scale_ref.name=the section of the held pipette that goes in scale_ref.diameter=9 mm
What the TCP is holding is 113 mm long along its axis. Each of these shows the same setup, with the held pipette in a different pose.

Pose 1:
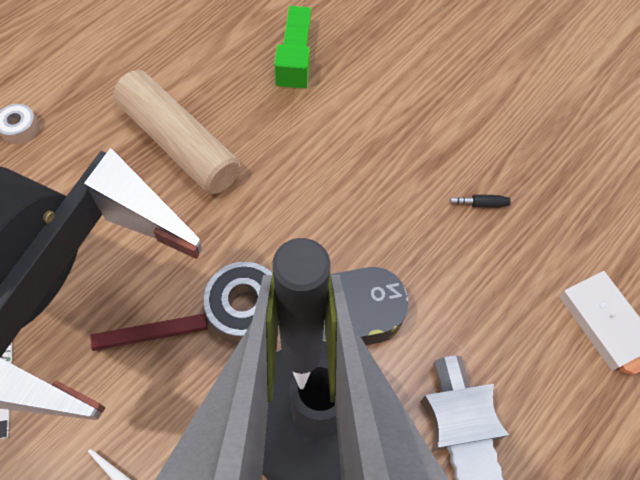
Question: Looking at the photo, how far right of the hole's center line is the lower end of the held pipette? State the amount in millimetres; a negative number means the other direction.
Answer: -6.9
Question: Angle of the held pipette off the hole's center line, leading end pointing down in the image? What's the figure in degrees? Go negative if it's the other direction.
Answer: 0
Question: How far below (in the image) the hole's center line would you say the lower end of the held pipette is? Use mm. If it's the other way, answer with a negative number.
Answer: -0.2
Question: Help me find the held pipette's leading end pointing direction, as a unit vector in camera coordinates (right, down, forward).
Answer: [0.00, 0.44, 0.90]

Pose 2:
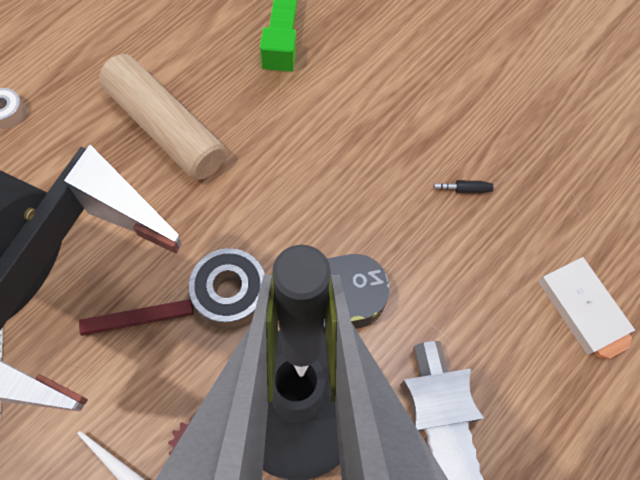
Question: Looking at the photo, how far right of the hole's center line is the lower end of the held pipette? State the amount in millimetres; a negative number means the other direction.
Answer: 2.1
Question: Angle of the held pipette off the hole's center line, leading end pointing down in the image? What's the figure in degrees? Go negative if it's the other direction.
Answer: 0
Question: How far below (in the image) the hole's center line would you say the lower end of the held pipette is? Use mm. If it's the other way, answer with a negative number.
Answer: -0.6
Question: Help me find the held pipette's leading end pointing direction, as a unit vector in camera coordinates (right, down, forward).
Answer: [0.00, 0.38, 0.92]

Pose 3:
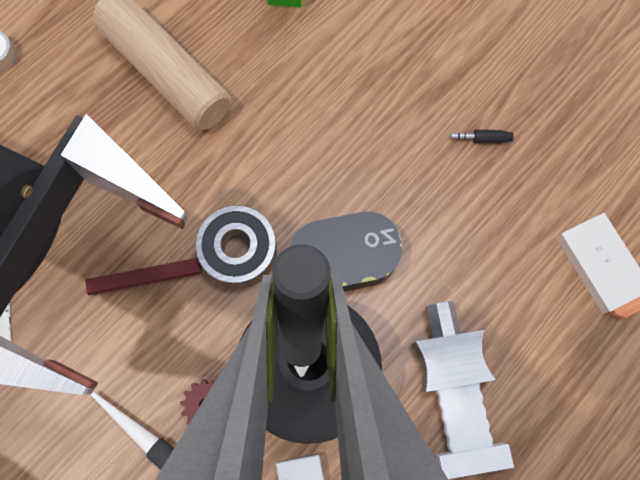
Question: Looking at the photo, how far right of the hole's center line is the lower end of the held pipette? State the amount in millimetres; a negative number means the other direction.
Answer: -2.5
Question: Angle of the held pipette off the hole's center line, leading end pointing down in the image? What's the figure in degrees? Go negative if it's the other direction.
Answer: 8
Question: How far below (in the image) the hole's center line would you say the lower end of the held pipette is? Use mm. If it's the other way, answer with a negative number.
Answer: 5.9
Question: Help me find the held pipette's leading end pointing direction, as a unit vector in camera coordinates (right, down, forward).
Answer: [0.00, 0.39, 0.92]

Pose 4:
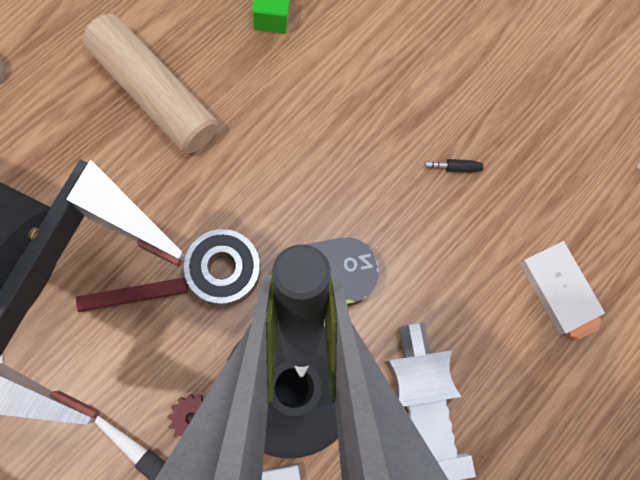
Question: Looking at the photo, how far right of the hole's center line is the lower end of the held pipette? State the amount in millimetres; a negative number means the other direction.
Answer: 1.6
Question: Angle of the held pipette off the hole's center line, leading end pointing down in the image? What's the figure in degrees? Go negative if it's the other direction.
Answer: 10
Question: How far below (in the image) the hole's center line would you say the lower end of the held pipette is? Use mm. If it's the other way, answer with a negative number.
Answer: -5.2
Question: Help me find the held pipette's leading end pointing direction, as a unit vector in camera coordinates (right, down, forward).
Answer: [0.00, 0.39, 0.92]

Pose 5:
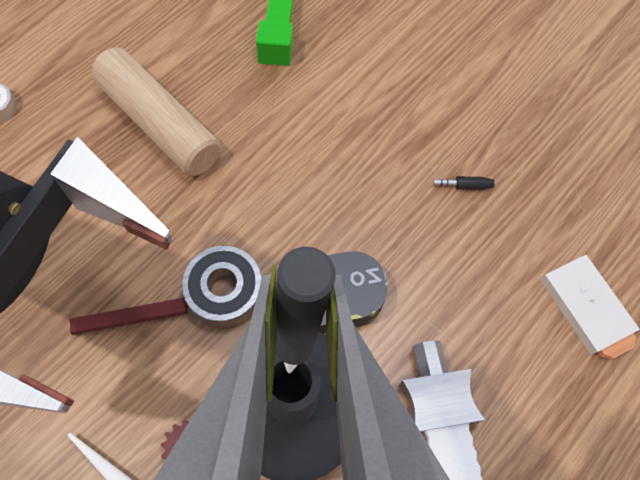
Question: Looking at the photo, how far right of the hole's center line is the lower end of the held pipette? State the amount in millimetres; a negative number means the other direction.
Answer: -0.3
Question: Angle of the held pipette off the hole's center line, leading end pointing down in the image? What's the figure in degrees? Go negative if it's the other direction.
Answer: -1
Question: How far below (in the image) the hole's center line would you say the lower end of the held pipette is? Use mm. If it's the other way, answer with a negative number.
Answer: -3.4
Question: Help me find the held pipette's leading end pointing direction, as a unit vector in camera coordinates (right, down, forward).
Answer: [-0.05, 0.37, 0.93]

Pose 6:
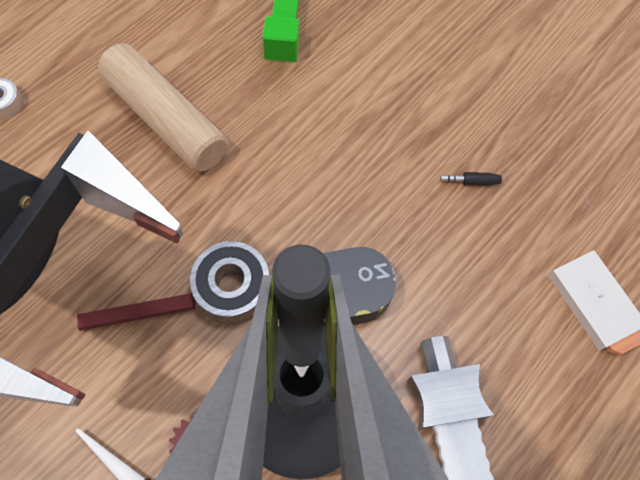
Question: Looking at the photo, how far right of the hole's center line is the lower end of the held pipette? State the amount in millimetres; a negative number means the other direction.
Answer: 0.0
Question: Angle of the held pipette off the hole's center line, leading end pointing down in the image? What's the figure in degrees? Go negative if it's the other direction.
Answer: 0
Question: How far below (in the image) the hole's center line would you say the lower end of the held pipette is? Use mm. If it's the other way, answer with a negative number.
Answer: 0.0
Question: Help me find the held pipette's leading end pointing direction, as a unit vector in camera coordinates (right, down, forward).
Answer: [0.00, 0.39, 0.92]

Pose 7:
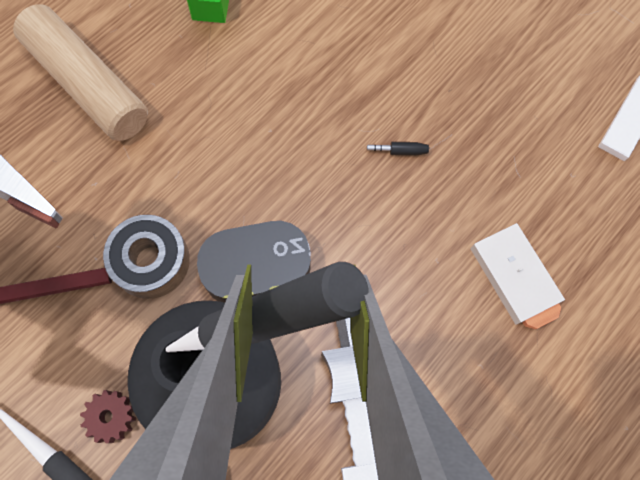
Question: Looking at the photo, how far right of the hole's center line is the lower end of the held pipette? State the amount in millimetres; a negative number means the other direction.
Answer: -3.2
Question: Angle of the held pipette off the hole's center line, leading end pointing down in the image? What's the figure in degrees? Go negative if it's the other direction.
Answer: 0
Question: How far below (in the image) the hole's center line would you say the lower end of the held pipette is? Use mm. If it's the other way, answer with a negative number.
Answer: -3.0
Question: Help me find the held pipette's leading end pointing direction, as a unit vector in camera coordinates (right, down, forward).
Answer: [-0.51, 0.26, 0.82]

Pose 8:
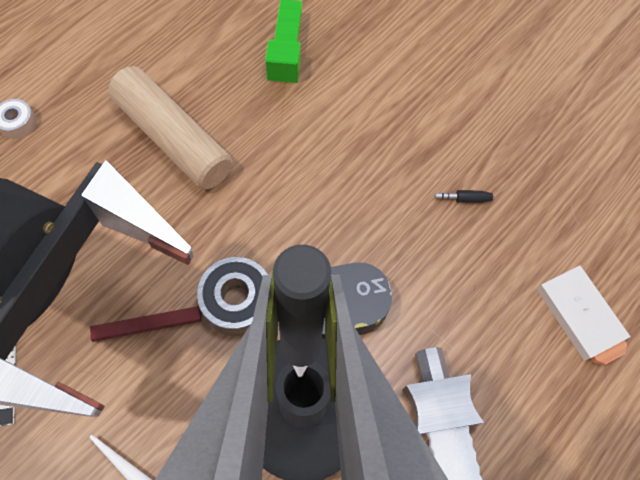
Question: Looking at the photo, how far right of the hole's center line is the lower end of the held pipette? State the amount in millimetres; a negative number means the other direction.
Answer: -1.5
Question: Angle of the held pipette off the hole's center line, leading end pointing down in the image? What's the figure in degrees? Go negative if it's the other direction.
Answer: 0
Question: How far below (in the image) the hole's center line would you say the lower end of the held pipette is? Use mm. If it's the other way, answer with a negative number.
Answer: -1.3
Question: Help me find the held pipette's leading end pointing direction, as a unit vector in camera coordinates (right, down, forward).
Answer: [-0.01, 0.39, 0.92]
